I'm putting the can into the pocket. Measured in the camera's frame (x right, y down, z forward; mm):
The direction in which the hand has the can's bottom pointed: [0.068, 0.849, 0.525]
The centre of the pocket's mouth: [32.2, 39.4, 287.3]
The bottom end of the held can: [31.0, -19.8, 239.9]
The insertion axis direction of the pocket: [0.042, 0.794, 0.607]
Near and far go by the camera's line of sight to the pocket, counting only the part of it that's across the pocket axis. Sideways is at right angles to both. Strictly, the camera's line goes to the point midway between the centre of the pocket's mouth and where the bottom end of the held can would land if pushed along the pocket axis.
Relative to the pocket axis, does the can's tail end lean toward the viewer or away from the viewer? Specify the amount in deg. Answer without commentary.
5 degrees away
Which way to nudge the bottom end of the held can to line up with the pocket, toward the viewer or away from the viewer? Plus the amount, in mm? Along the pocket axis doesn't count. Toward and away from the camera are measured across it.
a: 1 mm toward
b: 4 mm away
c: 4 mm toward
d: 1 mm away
d
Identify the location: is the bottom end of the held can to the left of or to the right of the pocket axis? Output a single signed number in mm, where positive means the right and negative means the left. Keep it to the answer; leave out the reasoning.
+2
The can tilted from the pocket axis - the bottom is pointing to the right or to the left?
Right
